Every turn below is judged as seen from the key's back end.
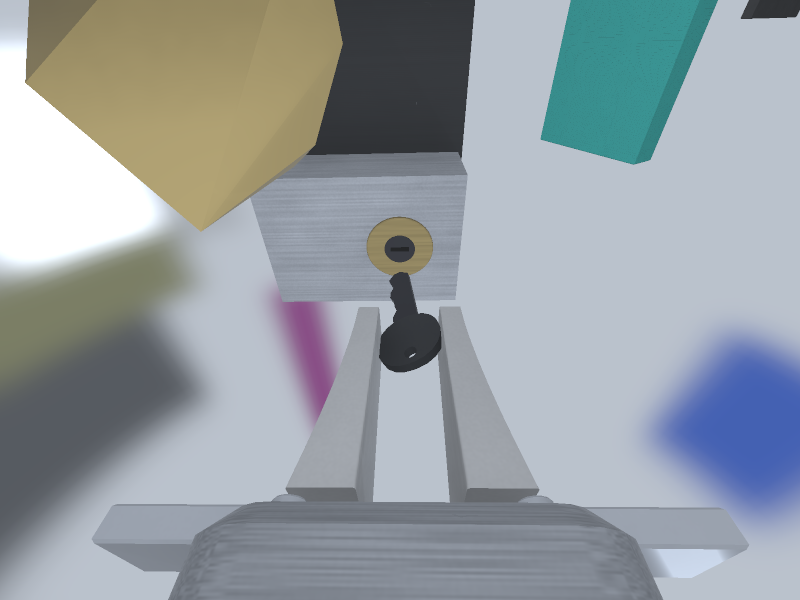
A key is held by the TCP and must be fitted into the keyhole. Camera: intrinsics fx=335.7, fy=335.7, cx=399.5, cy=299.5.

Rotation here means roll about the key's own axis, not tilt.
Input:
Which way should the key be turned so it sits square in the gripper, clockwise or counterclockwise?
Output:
clockwise

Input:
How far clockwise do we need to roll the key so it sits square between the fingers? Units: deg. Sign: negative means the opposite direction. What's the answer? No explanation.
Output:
+23
